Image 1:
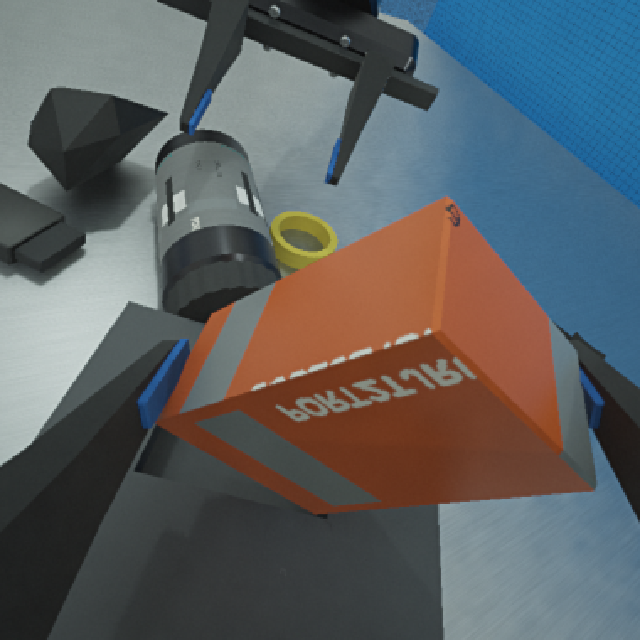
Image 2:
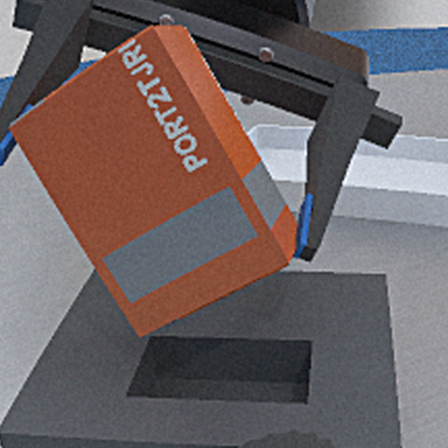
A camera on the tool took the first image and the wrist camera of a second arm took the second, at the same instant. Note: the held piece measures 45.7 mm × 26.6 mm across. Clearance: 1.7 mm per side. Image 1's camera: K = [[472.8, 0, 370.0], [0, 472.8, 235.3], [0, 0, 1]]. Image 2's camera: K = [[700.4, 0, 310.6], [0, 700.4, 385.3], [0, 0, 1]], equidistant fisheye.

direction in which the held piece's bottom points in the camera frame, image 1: [-0.75, 0.38, 0.54]
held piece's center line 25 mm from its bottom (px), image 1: [337, 394]
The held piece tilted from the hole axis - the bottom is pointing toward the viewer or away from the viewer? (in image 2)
toward
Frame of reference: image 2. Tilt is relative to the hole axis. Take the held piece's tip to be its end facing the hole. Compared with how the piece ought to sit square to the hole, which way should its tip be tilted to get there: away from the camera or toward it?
Away from the camera
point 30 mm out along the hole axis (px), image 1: [277, 377]
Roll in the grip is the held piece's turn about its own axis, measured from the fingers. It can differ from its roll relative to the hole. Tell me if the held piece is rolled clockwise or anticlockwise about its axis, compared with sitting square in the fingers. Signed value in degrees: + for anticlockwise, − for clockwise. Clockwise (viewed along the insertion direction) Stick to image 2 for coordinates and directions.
-16.3
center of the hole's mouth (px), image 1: [250, 439]
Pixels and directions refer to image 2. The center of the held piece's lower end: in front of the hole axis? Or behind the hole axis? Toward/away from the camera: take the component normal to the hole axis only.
behind
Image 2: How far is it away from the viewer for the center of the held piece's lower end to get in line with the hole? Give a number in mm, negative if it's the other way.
-6
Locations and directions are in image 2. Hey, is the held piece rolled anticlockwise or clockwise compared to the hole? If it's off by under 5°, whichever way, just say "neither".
neither
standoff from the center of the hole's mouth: 23 mm
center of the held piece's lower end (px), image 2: [223, 285]
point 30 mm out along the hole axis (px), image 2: [216, 271]
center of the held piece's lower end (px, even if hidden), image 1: [261, 414]
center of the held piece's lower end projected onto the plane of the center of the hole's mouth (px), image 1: [241, 459]
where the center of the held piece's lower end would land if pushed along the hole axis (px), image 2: [228, 355]
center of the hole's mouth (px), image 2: [222, 367]
